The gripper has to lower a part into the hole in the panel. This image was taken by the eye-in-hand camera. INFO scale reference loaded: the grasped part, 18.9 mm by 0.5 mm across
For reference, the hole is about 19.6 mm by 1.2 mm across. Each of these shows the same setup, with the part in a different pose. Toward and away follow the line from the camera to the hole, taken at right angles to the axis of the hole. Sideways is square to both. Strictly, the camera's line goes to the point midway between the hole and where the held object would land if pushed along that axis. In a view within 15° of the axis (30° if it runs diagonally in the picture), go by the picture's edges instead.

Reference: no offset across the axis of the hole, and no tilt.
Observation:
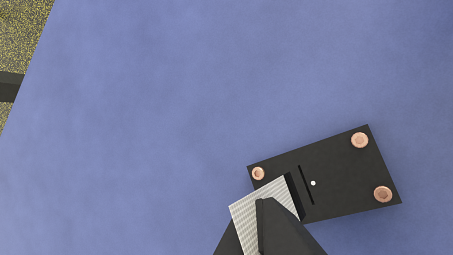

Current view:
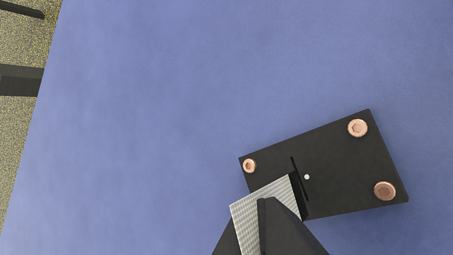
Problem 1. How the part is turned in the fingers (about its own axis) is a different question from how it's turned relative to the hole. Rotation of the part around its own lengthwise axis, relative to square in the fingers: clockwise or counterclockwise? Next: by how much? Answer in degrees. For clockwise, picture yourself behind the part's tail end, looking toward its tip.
4 degrees clockwise
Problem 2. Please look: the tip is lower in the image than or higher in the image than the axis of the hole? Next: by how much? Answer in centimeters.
0.5 cm lower
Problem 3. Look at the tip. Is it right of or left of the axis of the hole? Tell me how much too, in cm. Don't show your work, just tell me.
0.2 cm right
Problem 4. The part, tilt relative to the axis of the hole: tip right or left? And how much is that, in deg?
5 degrees left

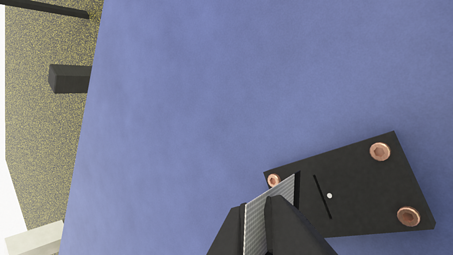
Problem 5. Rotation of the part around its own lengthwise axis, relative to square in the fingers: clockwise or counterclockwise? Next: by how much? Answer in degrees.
24 degrees clockwise
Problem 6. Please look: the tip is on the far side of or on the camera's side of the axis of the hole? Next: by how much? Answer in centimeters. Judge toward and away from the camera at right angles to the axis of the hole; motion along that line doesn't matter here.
0.2 cm to the far side
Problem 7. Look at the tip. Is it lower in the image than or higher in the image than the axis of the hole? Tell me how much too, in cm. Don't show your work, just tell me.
0.6 cm higher

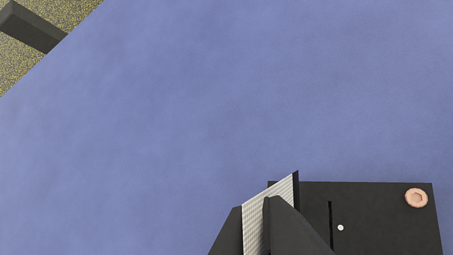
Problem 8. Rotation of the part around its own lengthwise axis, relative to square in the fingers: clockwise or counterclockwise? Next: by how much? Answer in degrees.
19 degrees clockwise
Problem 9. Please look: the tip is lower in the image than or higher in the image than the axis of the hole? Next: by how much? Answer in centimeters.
1.3 cm higher
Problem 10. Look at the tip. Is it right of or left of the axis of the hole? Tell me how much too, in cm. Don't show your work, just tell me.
1.1 cm left
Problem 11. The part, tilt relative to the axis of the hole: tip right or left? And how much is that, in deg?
2 degrees right

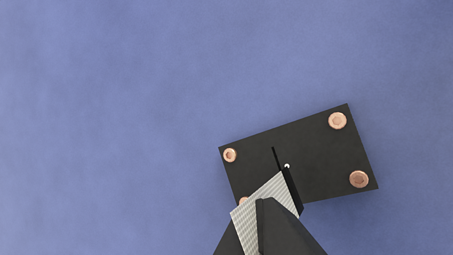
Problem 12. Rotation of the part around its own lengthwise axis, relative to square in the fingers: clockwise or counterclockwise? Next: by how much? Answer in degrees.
0 degrees
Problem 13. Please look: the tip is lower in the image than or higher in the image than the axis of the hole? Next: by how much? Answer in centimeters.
0.7 cm lower
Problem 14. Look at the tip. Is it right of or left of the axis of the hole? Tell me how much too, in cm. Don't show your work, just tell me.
0.8 cm right
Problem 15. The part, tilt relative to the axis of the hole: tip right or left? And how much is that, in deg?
0 degrees

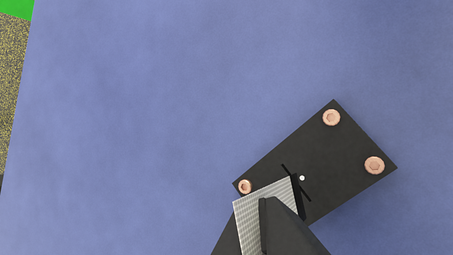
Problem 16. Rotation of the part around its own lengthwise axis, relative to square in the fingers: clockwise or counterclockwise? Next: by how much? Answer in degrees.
8 degrees clockwise
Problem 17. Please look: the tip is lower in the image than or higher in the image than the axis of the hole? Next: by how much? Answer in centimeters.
0.4 cm lower
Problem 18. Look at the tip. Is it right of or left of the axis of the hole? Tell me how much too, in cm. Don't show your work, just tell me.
0.3 cm right
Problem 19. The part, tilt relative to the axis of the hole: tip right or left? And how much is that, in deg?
1 degree right
